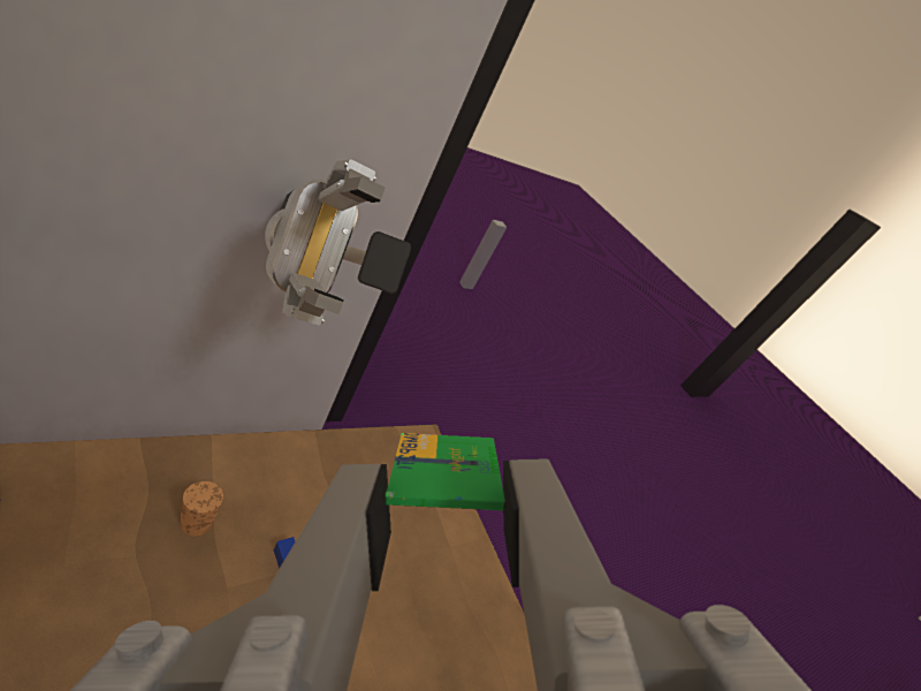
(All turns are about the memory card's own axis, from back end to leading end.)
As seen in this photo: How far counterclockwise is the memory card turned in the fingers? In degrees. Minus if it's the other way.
-5

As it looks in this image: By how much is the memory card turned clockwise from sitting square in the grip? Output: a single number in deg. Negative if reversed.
5

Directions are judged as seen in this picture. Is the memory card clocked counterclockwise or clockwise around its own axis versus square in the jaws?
clockwise

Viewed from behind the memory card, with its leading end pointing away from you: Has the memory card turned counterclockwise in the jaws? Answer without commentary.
no
